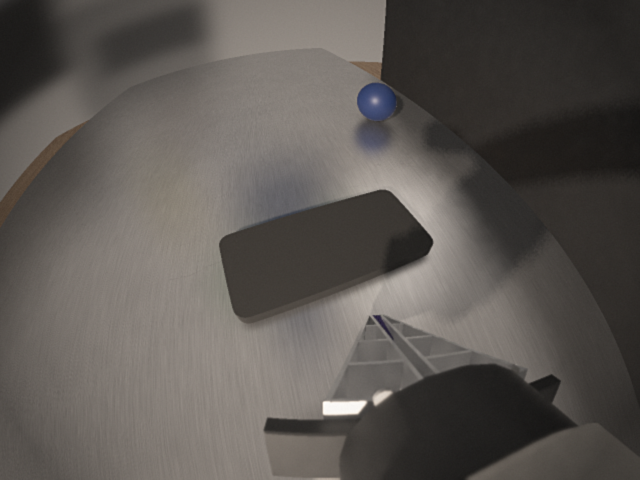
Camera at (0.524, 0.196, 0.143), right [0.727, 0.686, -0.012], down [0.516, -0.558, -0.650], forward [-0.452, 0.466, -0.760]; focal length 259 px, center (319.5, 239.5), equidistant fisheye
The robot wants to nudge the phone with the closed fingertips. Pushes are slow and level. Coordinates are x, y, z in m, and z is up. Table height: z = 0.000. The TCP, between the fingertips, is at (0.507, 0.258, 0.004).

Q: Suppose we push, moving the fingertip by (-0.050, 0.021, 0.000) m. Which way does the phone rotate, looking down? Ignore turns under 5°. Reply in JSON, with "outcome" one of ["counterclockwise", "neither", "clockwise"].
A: {"outcome": "neither"}

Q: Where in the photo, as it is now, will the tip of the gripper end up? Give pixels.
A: (334, 253)

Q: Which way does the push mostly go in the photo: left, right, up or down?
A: up

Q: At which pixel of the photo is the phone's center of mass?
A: (327, 245)

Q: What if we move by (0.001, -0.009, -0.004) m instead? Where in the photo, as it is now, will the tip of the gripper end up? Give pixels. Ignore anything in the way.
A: (367, 335)

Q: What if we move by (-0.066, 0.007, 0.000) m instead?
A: (303, 252)
